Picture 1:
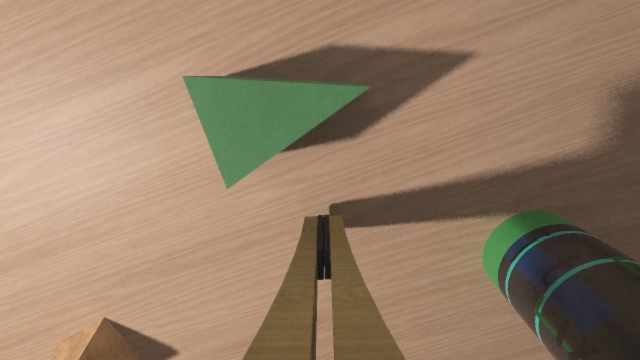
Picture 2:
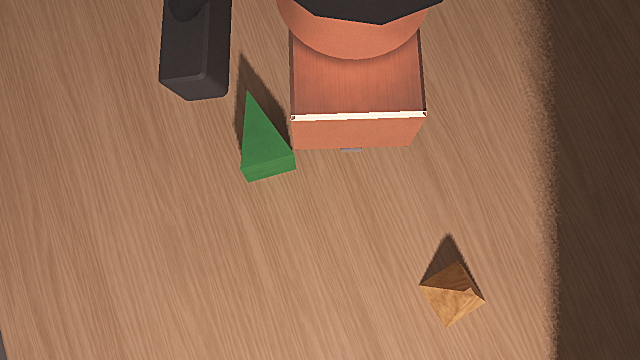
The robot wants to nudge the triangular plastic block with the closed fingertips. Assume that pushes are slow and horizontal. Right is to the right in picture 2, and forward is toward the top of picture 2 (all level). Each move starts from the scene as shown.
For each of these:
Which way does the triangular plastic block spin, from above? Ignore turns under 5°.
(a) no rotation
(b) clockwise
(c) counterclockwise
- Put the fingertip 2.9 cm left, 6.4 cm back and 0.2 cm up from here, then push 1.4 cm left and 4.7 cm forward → c
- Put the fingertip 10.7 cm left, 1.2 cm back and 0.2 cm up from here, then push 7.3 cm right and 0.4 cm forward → b
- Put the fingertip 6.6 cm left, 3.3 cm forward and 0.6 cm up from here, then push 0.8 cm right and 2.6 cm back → a
